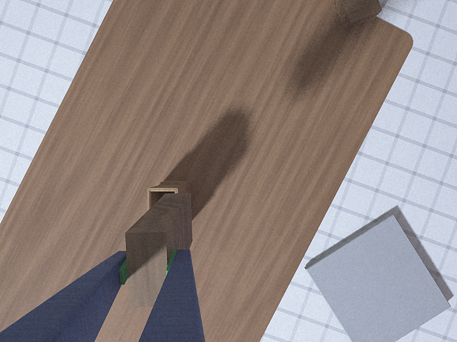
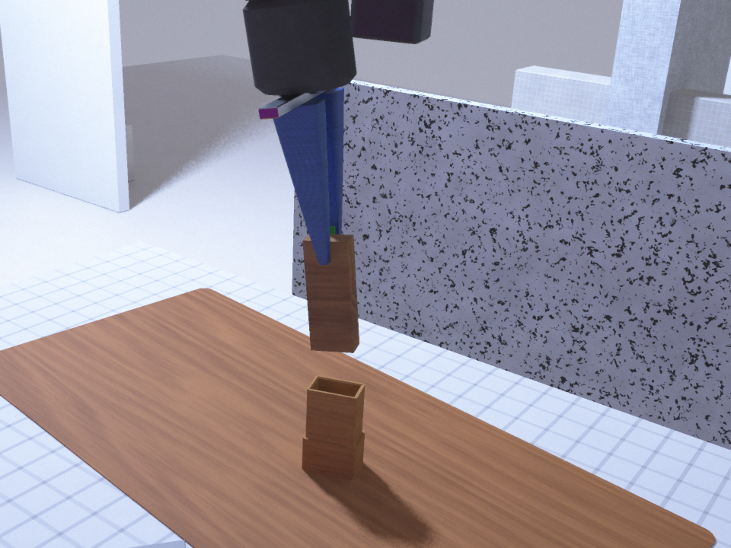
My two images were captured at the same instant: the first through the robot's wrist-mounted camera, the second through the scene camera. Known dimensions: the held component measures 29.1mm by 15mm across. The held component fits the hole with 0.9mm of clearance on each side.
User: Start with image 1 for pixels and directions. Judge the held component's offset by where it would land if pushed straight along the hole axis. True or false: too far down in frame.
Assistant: False

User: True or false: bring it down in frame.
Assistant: True

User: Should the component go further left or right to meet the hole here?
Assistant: left

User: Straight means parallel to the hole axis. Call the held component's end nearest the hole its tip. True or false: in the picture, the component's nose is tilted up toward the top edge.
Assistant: True

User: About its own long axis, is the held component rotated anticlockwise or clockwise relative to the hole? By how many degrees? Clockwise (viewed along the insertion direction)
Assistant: Anticlockwise, 1°
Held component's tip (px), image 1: [179, 217]
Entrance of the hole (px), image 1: [162, 213]
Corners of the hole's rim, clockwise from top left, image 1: [150, 191], [174, 191], [174, 234], [150, 234]
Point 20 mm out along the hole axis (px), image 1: [156, 217]
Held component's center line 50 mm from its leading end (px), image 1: [161, 246]
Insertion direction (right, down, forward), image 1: [-0.01, -0.02, 1.00]
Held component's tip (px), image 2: [335, 347]
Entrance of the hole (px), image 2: [336, 386]
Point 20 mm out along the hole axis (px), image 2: [337, 360]
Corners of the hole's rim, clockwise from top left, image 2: [318, 377], [360, 384], [354, 396], [311, 388]
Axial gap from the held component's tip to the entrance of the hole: 39 mm
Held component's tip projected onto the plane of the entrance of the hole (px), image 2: [332, 399]
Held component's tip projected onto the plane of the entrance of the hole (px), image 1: [186, 208]
